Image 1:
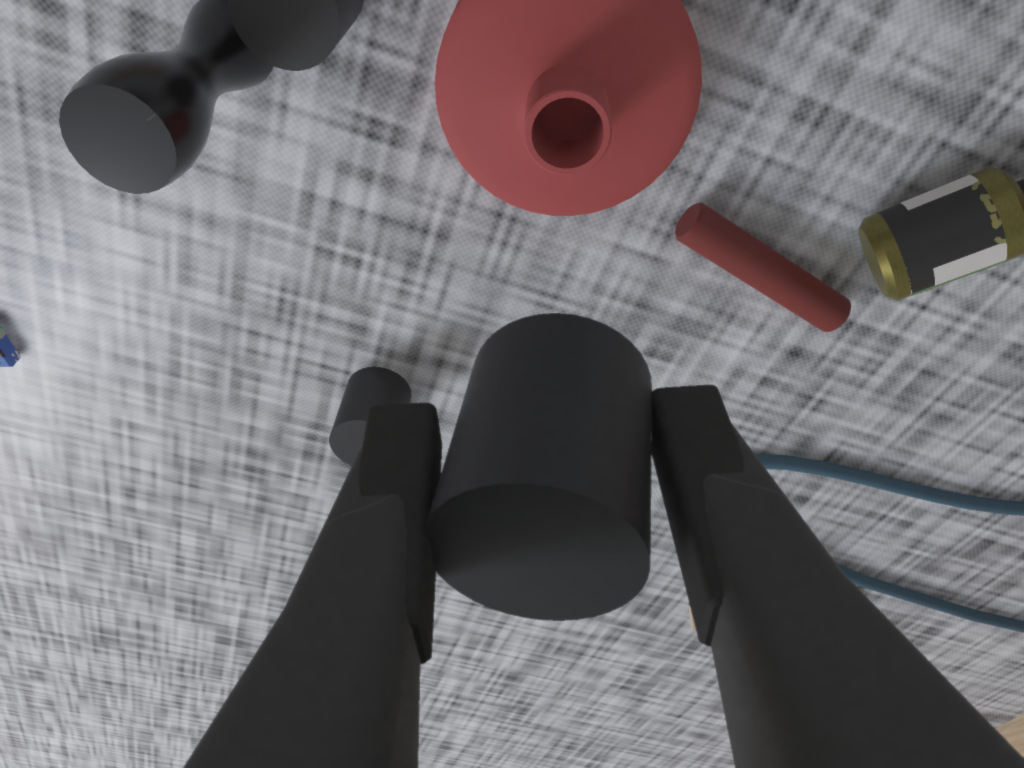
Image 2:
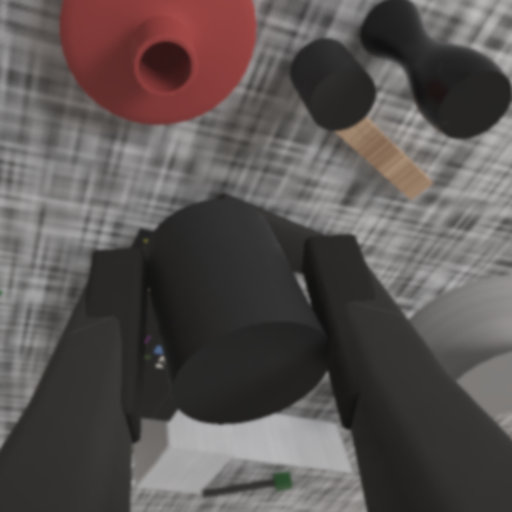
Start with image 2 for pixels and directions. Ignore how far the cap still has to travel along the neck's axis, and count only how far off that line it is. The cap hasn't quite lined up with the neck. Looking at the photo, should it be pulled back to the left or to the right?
It should be pulled back to the left.
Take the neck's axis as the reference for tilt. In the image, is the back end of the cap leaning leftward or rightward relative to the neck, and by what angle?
Rightward, 5.8°
